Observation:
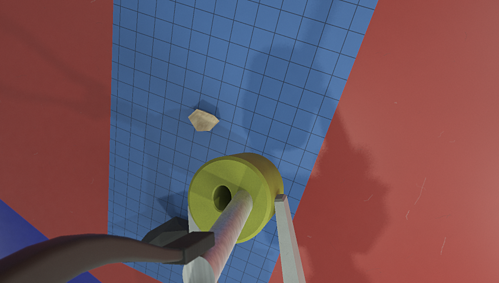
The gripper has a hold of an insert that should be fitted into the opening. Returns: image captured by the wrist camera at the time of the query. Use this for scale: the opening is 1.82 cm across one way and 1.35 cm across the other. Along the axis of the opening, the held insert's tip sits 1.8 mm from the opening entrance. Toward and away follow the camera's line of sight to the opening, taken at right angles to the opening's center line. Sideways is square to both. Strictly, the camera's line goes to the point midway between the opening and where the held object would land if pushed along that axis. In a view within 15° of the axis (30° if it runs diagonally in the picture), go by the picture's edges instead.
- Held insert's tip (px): (243, 202)
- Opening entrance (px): (221, 198)
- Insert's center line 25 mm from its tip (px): (236, 214)
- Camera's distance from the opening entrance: 24.7 cm
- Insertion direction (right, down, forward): [0.25, -0.02, 0.97]
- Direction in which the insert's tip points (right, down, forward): [0.16, -0.12, 0.98]
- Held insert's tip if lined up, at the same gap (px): (221, 198)
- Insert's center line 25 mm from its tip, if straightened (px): (232, 210)
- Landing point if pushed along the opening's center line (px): (243, 202)
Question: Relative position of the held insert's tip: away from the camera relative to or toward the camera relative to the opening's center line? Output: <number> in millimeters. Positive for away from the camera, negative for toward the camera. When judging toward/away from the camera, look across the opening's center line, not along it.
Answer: -12.6
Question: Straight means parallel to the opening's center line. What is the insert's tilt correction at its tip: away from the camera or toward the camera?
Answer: The tip needs 2° toward the camera.
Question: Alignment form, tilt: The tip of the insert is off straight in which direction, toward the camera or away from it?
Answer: The tip is off straight by 2° away from the camera.
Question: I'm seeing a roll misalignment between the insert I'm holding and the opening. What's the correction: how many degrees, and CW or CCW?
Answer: 7° CW
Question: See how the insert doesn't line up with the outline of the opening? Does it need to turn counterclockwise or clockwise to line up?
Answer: clockwise
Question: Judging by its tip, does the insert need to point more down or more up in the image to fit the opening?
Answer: down
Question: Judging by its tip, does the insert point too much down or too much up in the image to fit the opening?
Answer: up
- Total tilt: 8°
